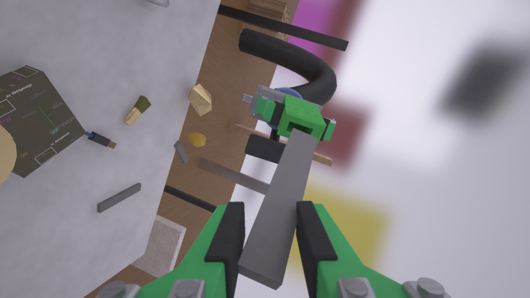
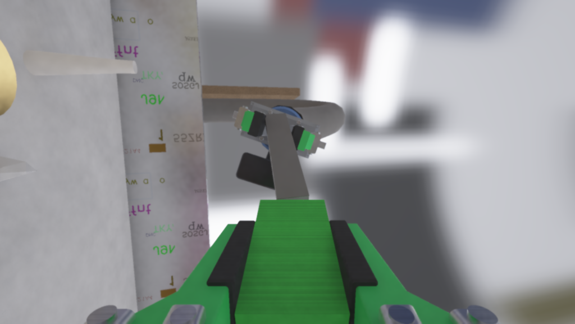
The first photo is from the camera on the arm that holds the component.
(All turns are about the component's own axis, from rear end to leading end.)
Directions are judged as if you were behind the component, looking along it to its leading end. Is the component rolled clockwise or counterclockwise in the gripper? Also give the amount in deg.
clockwise, 16.9°
